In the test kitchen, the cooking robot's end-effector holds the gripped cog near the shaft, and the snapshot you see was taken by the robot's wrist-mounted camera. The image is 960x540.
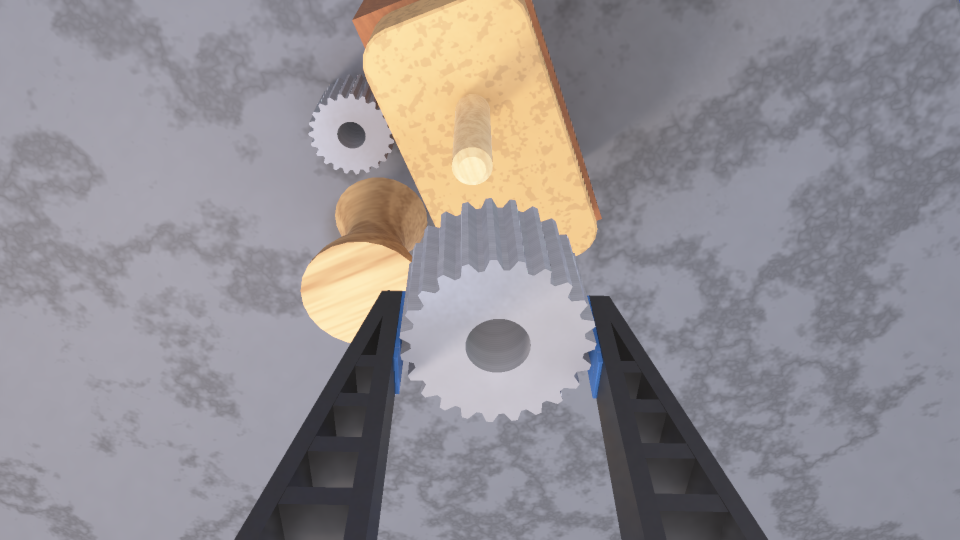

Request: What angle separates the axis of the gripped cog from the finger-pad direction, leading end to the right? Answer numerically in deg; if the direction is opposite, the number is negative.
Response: -1
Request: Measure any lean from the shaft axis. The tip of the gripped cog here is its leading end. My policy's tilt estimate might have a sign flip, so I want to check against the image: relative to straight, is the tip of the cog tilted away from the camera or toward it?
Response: The tip is tilted away from the camera.
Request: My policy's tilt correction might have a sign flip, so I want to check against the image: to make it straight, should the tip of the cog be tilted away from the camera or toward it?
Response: The tip should be tilted toward the camera.
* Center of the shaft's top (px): (472, 169)
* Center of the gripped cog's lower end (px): (492, 275)
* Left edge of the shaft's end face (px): (458, 169)
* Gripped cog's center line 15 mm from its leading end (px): (495, 317)
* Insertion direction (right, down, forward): [-0.01, -0.54, 0.84]
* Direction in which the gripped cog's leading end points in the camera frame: [-0.02, -0.49, 0.87]
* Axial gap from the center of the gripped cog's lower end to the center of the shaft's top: 48.8 mm
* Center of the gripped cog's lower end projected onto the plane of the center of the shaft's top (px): (488, 170)
